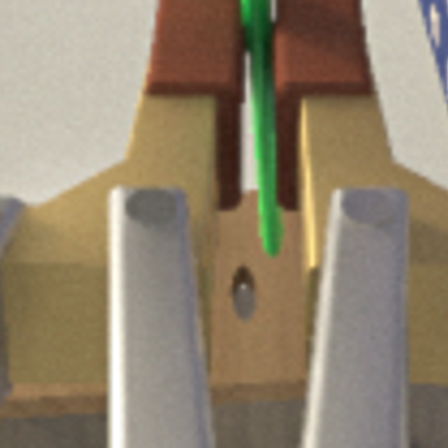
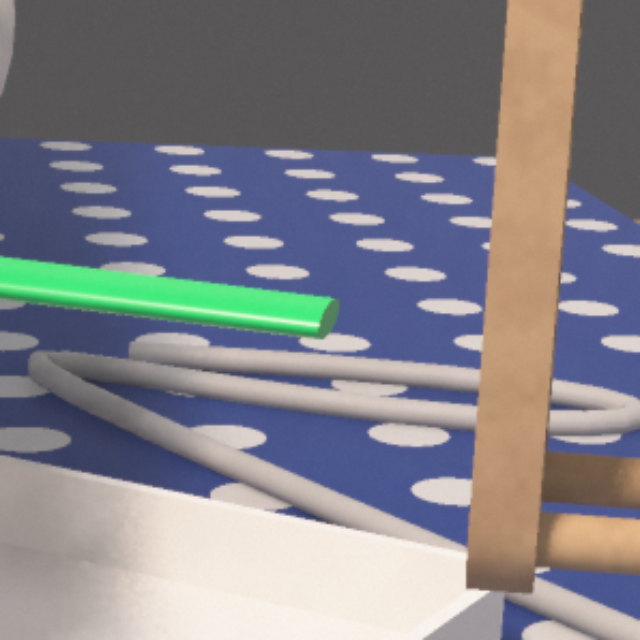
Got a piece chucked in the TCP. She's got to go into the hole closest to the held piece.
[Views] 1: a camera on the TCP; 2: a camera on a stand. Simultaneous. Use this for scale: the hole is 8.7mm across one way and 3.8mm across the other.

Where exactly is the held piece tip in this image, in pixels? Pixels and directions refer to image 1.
[272, 229]
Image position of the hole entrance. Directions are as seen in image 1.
[244, 293]
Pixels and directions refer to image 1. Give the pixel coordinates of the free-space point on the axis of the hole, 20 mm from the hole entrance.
[239, 221]
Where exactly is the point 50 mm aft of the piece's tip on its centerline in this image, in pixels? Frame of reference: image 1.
[260, 46]
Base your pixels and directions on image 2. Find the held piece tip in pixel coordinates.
[328, 319]
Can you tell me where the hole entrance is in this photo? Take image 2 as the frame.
[494, 280]
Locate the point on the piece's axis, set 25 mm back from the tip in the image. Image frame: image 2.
[59, 285]
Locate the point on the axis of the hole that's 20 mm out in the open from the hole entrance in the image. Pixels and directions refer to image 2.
[275, 261]
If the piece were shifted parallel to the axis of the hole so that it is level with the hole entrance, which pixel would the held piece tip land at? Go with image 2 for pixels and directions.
[490, 332]
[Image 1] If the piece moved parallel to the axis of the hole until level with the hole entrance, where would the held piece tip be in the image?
[274, 281]
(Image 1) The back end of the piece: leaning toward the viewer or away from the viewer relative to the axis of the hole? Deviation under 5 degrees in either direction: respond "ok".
Toward
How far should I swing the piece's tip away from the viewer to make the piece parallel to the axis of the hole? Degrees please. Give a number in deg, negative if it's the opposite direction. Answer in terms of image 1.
-6
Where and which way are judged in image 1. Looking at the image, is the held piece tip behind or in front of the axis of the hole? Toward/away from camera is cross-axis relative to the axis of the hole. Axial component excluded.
Behind
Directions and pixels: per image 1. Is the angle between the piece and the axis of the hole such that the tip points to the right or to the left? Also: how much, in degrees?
Right, 1 degree
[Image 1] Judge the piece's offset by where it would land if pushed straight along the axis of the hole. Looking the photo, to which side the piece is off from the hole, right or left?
Right
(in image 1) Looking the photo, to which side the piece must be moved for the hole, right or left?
Left
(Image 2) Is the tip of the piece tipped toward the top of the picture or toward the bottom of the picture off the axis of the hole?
Down
